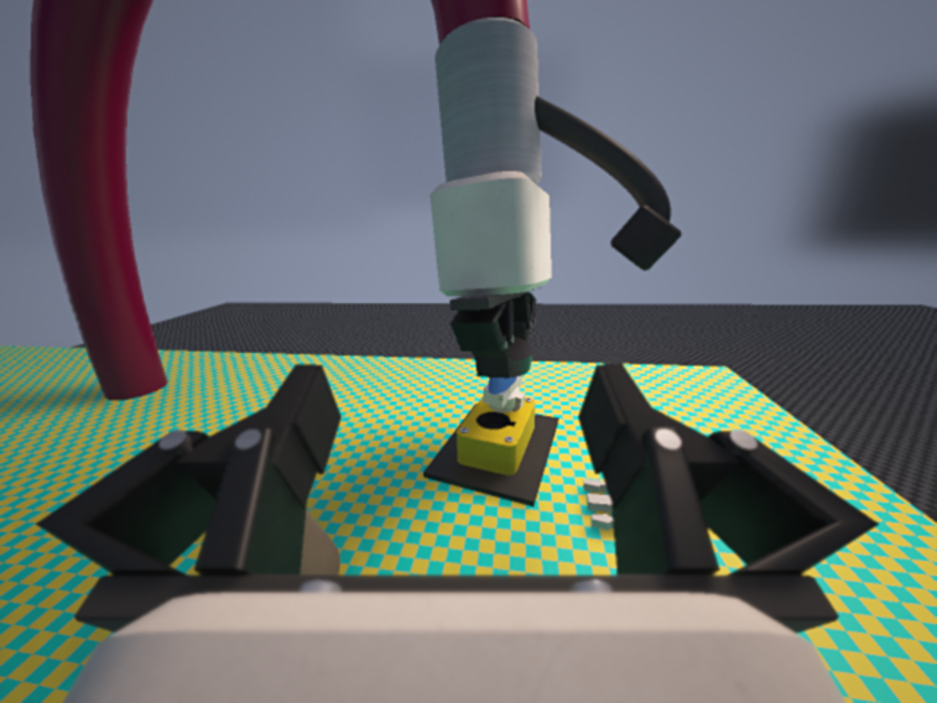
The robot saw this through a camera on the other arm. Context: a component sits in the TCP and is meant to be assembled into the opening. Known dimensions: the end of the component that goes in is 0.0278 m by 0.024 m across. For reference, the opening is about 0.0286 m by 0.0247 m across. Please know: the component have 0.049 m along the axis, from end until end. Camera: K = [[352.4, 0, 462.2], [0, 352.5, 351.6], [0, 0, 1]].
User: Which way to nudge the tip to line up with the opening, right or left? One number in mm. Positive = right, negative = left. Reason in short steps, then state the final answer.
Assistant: Tip at x=501, y=404, opening at x=493, y=420
Gap along the axis ≈ 3.1 mm
Pushed straight in, it lands at x=501, y=408
Its miss has a component of 8.1 px right
Scale that way ≈ 1.37 px/mm
Offset = 8.1 / 1.37 = 5.9 mm
Final answer: -5.9
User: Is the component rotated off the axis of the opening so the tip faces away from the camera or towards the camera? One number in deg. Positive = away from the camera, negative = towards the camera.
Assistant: 9
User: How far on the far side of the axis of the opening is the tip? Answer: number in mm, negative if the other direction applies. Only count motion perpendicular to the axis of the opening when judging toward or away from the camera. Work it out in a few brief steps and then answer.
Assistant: Tip at x=501, y=404, opening at x=493, y=420
Gap along the axis ≈ 3.1 mm
Pushed straight in, it lands at x=501, y=408
Its miss has a component of 12.1 px away from the camera
Scale that way ≈ 0.7 px/mm
Offset = 12.1 / 0.7 = 17.3 mm
Final answer: 17.3
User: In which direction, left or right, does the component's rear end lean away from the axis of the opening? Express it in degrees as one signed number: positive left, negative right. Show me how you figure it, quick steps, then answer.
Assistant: Tip at x=501, y=404
20 mm back along its center line: x=503, y=382
If it were straight, that would be at x=501, y=380
The difference has a component of 2.2 px right
At about 1.38 px/mm, that's 2.2 / 1.38 = 1.6 mm
Its rear end leans asin(1.6 / 20) = 5° that way, so its tip points left
Final answer: -5
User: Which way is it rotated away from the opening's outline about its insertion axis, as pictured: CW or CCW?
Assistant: CW
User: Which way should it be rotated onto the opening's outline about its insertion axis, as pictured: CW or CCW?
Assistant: CCW
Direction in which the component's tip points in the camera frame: [-0.03, 0.87, 0.49]
